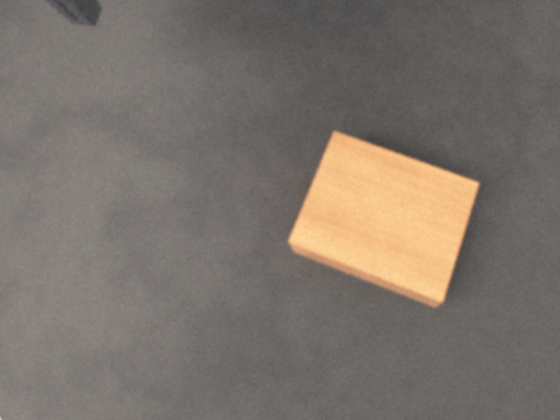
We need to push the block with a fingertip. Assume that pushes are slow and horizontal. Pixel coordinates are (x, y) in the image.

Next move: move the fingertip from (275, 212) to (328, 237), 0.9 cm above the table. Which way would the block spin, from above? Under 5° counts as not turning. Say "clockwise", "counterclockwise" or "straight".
counterclockwise
